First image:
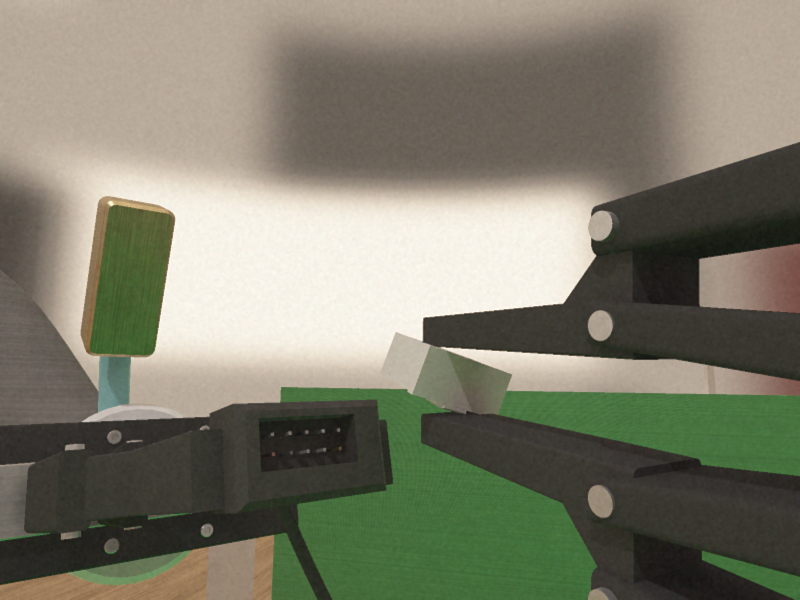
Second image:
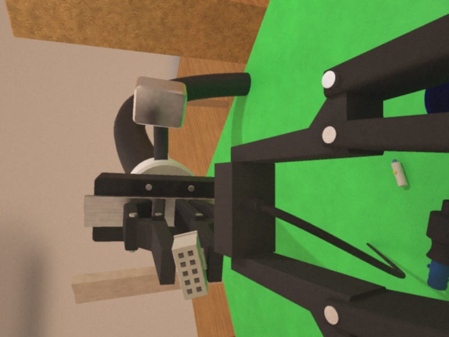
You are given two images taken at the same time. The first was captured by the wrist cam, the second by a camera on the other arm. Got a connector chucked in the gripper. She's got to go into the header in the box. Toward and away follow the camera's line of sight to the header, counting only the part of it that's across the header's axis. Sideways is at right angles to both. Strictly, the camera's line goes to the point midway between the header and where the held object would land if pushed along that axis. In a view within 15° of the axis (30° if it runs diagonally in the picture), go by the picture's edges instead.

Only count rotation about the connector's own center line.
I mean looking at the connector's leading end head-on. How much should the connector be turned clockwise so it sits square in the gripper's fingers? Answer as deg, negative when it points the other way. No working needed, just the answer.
16.3
